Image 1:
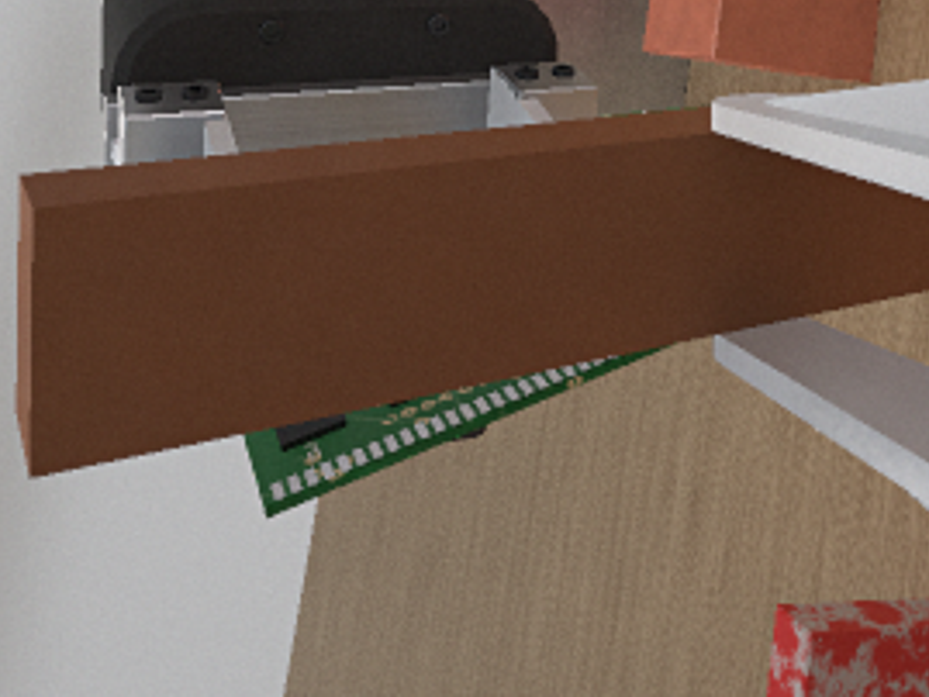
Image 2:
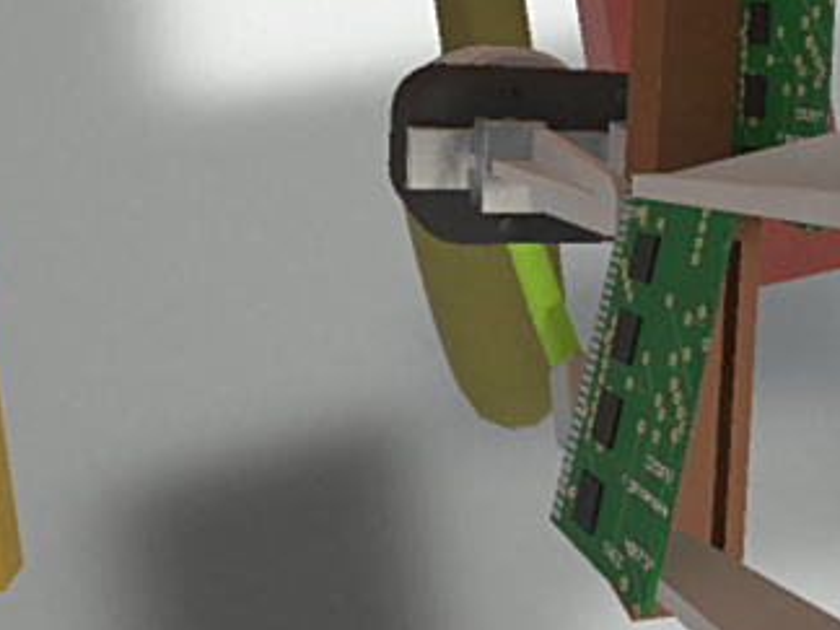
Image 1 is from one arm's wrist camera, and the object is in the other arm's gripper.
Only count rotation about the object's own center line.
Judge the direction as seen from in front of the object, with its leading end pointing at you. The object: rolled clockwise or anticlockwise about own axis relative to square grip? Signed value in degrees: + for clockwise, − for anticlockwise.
-14

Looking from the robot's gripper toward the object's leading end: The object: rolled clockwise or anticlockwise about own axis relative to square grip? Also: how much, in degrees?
14 degrees clockwise
